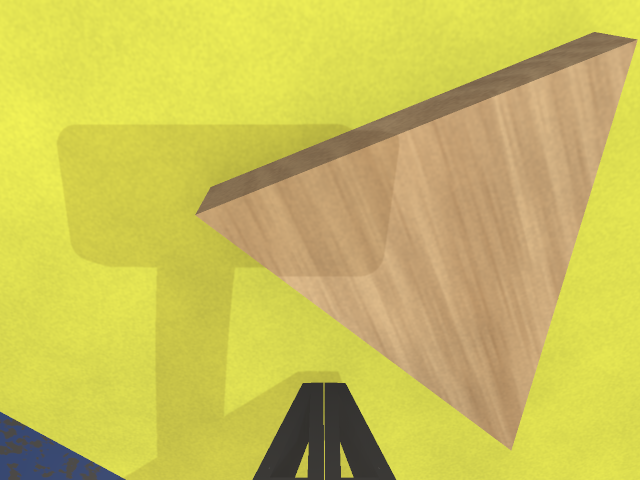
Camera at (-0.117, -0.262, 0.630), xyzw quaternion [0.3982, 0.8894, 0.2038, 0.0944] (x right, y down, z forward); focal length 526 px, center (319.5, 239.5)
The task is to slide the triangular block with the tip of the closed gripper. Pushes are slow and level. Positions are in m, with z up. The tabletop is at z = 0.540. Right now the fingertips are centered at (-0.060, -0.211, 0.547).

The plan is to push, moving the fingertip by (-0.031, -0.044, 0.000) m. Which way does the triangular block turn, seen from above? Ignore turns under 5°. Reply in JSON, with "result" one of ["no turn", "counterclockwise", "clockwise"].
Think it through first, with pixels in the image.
The push goes from (324, 402) to (245, 156).
In the image, it goes mostly up.
The center of mass is at (437, 245).
The push's line passes left of the center of mass.
Pushing up, left of the center of mass, turns it clockwise.
Answer: {"result": "clockwise"}

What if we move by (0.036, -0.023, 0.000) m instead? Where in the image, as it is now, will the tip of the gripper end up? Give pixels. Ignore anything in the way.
(134, 442)
